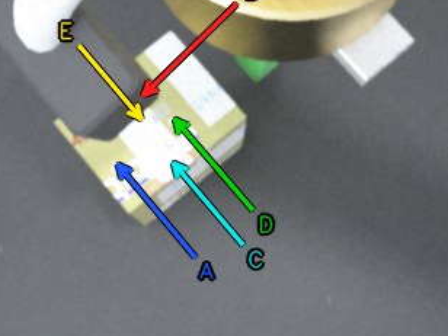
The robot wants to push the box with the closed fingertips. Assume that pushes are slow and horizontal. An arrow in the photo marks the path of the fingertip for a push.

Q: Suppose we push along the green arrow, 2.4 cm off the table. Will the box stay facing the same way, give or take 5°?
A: No
